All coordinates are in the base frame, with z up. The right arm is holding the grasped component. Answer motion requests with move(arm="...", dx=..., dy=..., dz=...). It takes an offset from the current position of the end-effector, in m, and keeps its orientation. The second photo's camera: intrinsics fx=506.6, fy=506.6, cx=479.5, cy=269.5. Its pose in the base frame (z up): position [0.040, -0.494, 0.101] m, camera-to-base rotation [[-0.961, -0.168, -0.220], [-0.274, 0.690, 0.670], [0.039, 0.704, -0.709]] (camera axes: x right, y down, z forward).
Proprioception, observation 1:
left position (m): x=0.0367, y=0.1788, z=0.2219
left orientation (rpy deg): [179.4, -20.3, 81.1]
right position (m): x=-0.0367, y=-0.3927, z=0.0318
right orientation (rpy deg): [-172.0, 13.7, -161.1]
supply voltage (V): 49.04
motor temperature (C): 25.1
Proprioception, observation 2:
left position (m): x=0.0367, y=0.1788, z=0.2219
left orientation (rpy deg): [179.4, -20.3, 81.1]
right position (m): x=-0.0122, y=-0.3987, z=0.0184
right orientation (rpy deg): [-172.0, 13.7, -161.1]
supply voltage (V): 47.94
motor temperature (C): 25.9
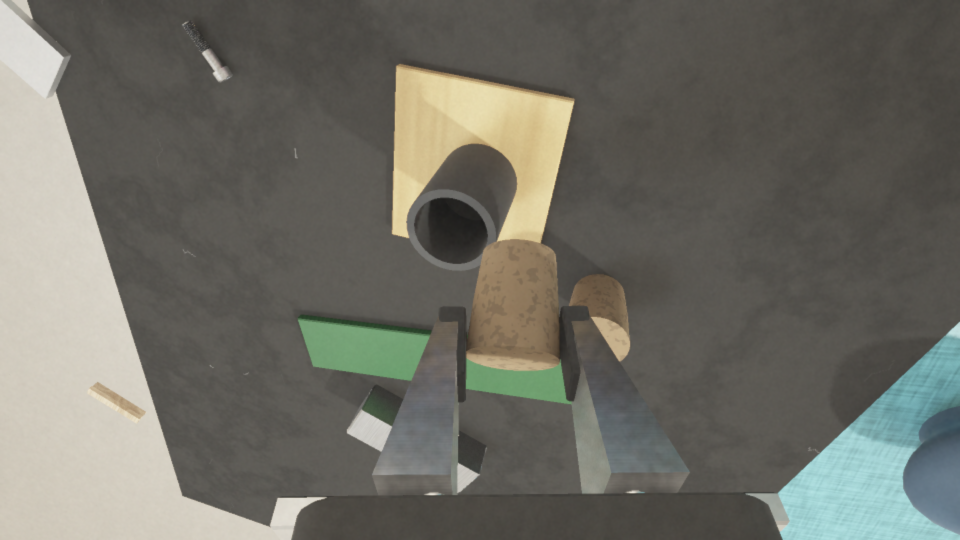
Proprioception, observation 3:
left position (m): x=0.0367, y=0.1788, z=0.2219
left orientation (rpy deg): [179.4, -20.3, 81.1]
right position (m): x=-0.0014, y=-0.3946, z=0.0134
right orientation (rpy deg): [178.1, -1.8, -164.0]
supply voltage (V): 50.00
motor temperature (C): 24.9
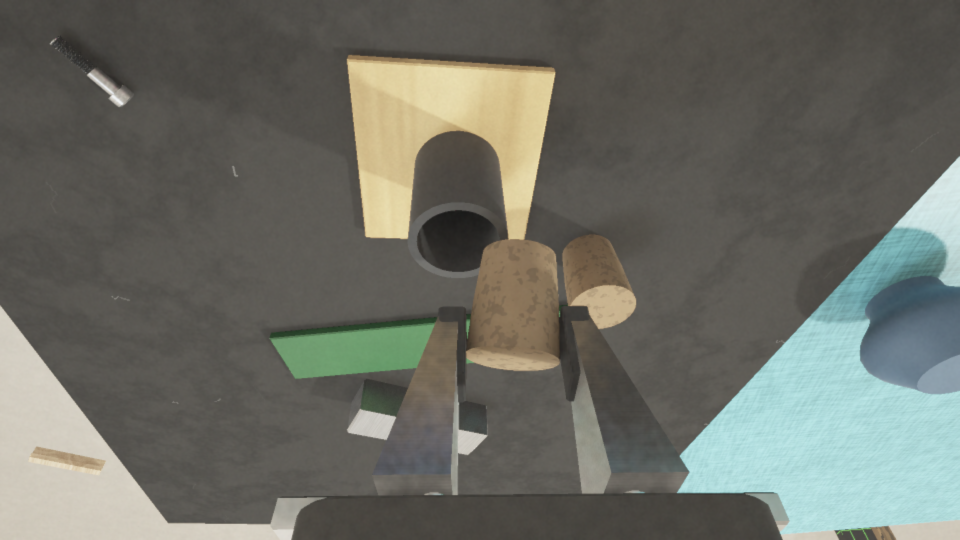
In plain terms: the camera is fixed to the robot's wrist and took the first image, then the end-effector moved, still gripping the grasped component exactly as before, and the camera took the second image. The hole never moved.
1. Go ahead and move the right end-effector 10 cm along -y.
move(arm="right", dx=0.0000, dy=-0.1000, dz=0.0000)
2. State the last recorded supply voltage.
50.00 V
